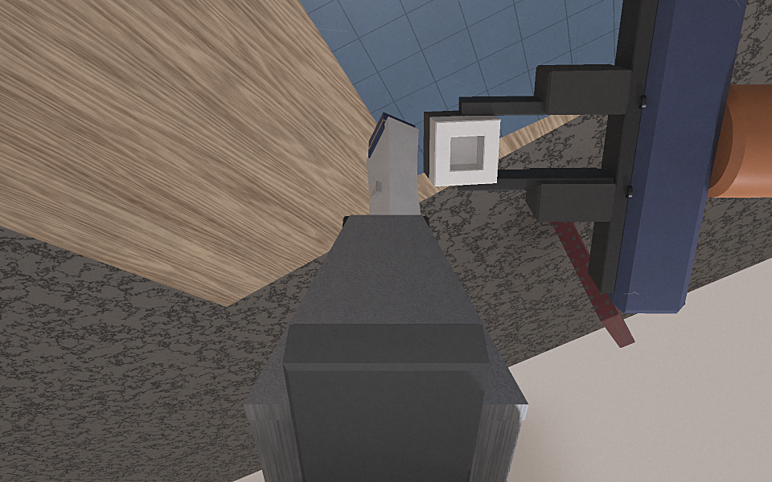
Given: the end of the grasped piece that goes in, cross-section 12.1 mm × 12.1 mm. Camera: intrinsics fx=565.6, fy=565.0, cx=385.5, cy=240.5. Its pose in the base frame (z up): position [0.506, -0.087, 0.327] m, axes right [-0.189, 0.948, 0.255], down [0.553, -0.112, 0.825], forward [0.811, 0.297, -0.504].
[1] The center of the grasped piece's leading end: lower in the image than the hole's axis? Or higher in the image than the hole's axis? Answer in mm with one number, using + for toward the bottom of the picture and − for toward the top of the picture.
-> -9.4
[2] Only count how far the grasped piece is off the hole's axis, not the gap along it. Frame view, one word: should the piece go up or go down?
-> down
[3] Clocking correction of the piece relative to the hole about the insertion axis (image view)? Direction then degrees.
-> CCW 25 deg
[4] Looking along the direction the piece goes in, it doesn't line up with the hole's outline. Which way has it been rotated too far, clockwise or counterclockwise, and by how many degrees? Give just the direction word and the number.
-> clockwise 25
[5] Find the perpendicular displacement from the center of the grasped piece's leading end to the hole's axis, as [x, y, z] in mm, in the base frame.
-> [4.3, 28.2, 9.9]
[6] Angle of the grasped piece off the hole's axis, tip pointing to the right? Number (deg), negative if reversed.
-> 7
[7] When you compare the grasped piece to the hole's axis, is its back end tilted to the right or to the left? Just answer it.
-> left
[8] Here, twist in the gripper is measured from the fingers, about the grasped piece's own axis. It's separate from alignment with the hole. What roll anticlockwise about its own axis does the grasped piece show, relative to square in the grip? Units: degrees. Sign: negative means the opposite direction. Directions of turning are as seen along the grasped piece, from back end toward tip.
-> -25
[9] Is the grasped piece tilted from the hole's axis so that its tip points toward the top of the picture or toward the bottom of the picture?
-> up
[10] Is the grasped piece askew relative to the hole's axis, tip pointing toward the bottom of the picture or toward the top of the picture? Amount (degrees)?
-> up, 16 deg
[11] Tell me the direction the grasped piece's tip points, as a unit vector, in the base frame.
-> [0.30, 0.30, -0.91]
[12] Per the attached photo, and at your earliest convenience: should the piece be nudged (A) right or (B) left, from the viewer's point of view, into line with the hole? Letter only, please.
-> A
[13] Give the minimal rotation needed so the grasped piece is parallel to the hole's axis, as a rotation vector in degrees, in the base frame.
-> [-4, -16, -7]
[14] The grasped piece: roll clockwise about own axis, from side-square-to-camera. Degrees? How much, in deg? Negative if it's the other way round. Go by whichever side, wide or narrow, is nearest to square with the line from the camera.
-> 26
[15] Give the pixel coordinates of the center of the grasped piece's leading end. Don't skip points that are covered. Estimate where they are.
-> [391, 132]
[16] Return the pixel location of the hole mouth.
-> [467, 153]
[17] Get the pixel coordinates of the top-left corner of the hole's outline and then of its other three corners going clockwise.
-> [450, 137], [484, 135], [483, 169], [449, 171]
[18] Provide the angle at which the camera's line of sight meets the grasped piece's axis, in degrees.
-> 27 deg
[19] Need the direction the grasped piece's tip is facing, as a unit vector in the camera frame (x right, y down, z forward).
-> [0.00, -0.62, 0.79]
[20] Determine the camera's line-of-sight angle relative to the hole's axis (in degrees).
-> 20 deg
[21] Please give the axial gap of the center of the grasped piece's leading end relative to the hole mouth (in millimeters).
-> 4.6 mm
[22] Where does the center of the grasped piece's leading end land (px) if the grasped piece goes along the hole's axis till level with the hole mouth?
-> [390, 129]
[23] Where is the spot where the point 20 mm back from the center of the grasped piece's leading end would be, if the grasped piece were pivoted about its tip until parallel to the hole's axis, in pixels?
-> [400, 145]
